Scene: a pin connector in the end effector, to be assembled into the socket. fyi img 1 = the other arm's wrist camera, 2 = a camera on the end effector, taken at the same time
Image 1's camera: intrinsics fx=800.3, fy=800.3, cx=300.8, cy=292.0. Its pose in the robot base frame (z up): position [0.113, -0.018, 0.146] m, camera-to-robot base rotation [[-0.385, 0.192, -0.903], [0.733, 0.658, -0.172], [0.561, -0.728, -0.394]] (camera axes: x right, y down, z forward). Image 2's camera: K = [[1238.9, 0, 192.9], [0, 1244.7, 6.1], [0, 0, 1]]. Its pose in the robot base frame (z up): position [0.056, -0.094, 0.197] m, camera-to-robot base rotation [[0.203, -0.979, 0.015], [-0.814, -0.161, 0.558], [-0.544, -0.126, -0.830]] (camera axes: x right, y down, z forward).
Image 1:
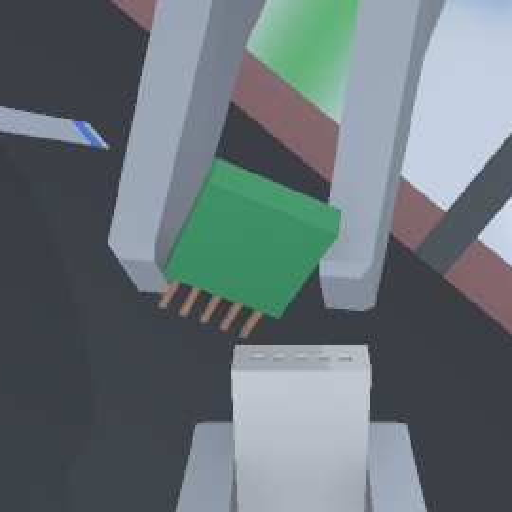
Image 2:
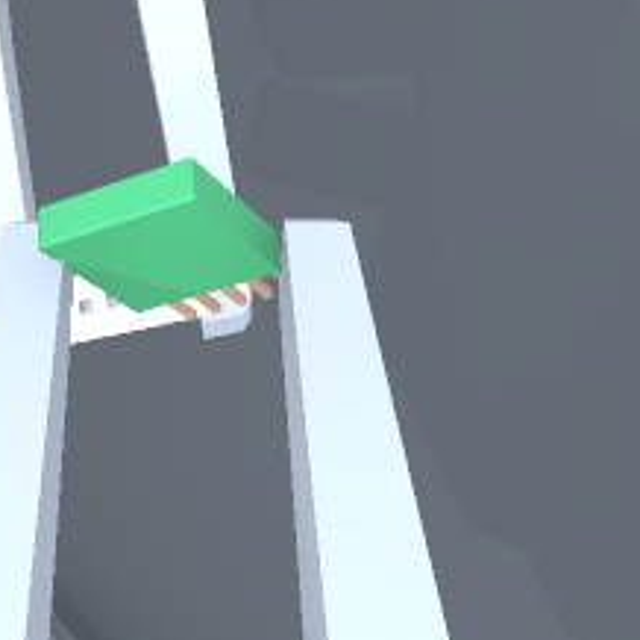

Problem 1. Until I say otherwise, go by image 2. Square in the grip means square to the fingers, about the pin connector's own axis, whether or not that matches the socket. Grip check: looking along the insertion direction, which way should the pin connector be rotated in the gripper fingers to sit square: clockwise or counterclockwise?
Clockwise

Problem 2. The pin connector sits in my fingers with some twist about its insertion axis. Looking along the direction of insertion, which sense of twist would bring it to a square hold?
Clockwise

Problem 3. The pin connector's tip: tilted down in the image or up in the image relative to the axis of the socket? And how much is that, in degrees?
Down, 18 degrees

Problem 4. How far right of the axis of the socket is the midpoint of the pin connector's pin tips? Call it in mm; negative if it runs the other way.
11.8

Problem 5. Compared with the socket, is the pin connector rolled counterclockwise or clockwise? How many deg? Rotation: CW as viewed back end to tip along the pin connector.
Clockwise, 2 degrees

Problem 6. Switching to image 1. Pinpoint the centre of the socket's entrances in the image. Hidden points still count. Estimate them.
[301, 357]

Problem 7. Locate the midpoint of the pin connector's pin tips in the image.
[203, 320]

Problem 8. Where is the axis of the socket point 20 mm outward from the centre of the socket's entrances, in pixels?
[301, 195]

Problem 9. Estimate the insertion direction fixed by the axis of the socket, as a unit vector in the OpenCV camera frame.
[0.00, 0.89, 0.45]

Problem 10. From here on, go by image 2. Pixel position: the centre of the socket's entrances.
[113, 301]

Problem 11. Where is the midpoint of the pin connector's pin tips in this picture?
[243, 301]

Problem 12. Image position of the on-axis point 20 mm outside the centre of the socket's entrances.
[100, 295]

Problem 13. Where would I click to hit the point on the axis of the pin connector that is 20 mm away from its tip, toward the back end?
[129, 216]

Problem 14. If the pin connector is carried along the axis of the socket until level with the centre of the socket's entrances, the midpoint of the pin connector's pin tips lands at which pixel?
[241, 302]

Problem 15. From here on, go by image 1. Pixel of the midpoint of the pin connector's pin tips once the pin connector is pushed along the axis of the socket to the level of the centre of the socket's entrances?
[205, 347]

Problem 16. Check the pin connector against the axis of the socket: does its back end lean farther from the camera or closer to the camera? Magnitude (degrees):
Closer, 27 degrees

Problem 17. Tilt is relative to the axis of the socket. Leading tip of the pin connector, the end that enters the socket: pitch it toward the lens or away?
Toward the lens
